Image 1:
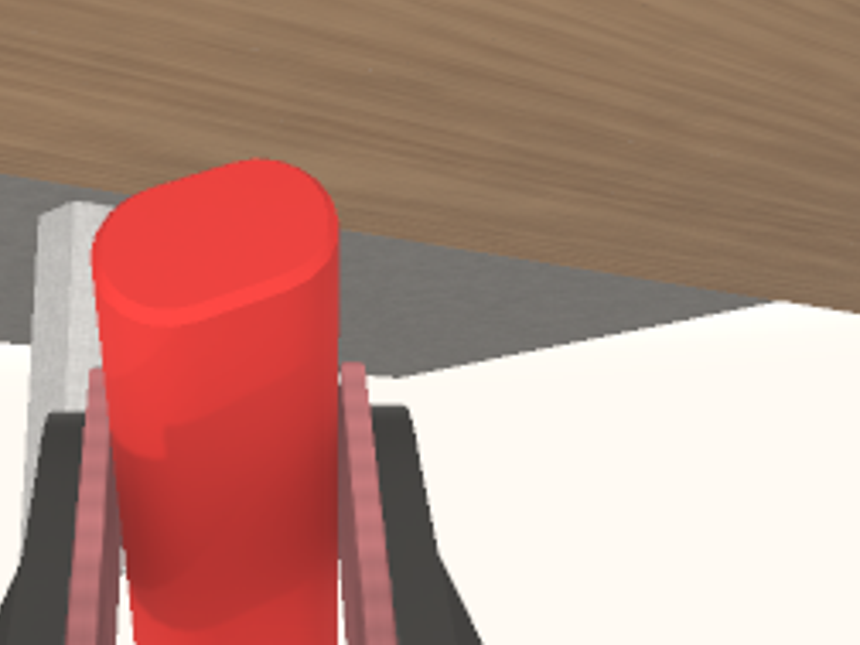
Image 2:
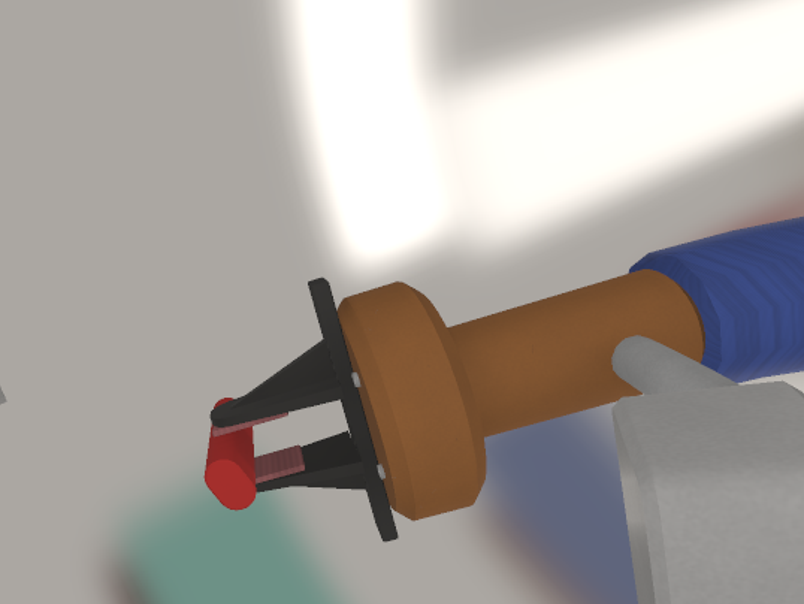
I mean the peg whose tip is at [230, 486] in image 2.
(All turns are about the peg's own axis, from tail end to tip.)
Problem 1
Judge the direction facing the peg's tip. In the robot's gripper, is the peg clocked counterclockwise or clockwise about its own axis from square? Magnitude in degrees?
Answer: counterclockwise, 19°
